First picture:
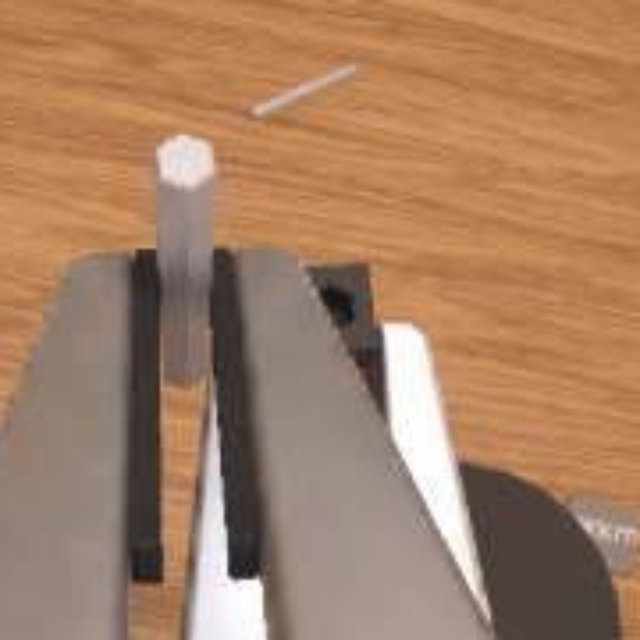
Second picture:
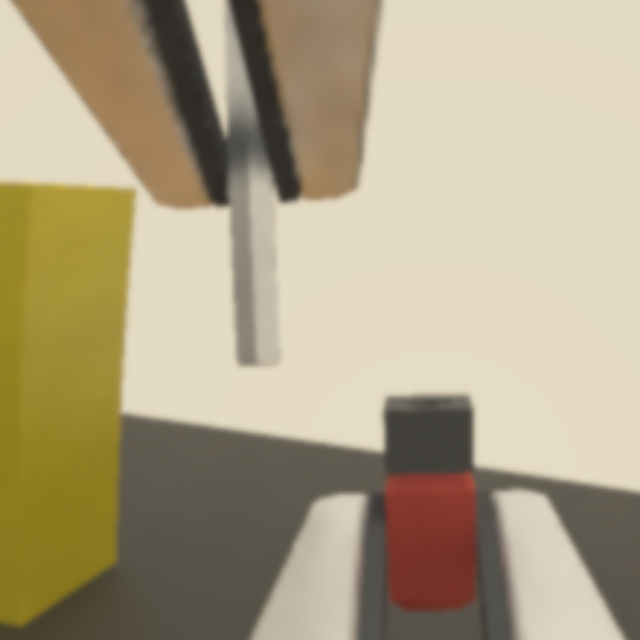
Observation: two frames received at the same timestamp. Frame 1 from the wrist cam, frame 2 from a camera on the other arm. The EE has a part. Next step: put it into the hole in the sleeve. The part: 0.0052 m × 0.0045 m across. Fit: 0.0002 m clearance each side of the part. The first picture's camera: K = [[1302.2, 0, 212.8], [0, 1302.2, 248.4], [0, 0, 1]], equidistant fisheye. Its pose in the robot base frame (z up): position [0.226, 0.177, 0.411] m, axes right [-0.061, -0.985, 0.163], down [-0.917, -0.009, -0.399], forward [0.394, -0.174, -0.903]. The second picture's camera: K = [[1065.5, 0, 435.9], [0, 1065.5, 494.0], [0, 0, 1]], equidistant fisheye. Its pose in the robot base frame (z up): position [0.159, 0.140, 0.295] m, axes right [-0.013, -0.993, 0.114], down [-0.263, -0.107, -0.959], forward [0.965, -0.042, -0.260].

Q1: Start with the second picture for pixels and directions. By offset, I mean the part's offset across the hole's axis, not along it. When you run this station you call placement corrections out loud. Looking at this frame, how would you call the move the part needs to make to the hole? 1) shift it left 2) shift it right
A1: 2
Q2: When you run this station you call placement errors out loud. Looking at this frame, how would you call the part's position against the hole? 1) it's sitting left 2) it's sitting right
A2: 1
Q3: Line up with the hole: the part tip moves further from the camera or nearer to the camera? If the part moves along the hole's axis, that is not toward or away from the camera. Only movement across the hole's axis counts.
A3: further
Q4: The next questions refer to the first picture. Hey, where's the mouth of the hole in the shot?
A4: (331, 307)
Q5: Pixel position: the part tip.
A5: (183, 368)
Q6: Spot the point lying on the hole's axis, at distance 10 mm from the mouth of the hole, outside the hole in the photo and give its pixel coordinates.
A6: (341, 273)
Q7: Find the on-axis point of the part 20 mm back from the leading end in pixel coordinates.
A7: (183, 298)
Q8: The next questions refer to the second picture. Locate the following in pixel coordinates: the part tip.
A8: (258, 364)
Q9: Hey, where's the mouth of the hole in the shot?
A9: (427, 401)
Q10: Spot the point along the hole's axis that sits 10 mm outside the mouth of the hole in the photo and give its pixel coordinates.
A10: (425, 314)
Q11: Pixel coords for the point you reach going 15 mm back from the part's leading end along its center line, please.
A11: (252, 223)
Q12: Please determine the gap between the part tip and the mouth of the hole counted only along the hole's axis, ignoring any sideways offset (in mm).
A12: 5.8 mm
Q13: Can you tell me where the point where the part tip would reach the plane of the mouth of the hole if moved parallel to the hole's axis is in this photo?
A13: (261, 418)
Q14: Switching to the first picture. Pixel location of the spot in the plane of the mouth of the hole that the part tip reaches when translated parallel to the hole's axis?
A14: (183, 385)
